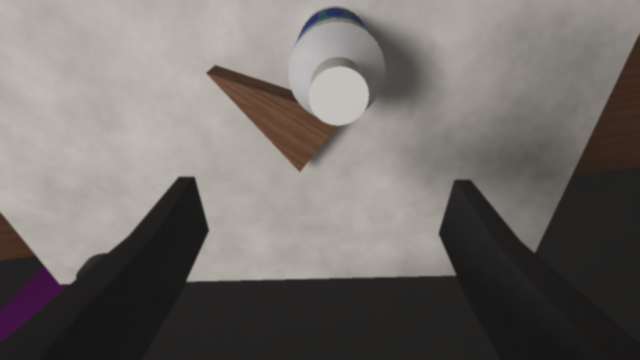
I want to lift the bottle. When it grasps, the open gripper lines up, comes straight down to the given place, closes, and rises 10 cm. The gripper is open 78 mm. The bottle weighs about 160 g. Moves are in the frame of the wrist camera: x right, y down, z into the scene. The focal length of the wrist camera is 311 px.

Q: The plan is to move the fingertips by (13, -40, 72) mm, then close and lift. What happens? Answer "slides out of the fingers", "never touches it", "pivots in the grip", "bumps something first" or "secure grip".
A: slides out of the fingers

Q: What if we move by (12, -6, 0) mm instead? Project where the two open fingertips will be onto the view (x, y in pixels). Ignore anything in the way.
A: (240, 187) and (483, 190)

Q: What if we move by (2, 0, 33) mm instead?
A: (236, 199) and (419, 201)
